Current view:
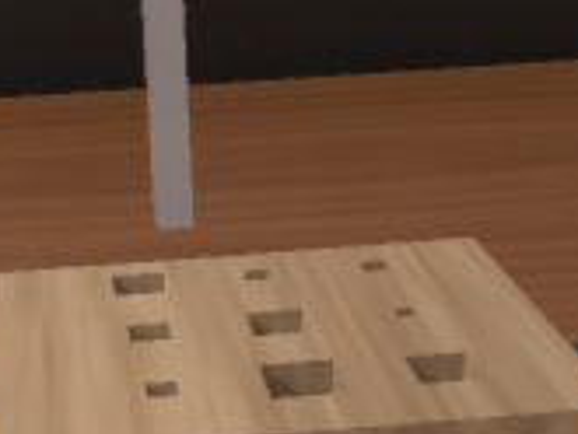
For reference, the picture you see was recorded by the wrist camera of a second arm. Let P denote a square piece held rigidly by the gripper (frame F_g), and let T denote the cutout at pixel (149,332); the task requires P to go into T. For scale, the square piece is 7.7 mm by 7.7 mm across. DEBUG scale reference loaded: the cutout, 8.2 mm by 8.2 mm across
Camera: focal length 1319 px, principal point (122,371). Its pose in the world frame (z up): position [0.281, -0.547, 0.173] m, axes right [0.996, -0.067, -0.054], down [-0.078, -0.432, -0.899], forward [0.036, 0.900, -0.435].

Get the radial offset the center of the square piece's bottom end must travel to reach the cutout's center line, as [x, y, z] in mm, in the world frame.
[-8.7, -34.3, 0.0]
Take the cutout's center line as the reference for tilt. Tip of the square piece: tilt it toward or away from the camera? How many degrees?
Away, 10°
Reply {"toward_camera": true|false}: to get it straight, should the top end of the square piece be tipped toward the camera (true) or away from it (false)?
{"toward_camera": true}
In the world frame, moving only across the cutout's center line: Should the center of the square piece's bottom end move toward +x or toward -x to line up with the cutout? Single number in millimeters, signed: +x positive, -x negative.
-9
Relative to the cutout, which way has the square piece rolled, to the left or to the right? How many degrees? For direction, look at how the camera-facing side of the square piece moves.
Can't tell exactly from this view: somewhere between 5 deg left and 42 deg right. A closer look or another angle would help.
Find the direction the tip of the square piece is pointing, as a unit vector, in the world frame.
[0.00, -0.17, -0.98]
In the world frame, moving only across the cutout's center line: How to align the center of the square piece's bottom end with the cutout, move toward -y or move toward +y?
-y
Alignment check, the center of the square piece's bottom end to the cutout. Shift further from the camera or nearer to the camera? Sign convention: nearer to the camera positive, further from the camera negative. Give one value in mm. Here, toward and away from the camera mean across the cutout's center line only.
35
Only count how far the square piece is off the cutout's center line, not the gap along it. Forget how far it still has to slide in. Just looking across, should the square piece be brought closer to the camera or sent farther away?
closer
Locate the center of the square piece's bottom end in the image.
(173,225)
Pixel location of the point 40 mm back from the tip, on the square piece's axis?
(163,36)
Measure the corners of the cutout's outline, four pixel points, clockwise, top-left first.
(127,325), (168,322), (172,339), (130,342)
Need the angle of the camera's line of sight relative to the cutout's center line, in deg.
66 deg
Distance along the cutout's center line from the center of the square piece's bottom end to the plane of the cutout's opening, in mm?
10 mm
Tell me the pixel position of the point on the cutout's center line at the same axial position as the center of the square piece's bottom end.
(147,287)
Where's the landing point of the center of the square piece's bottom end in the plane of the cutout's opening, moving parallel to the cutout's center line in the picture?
(175,266)
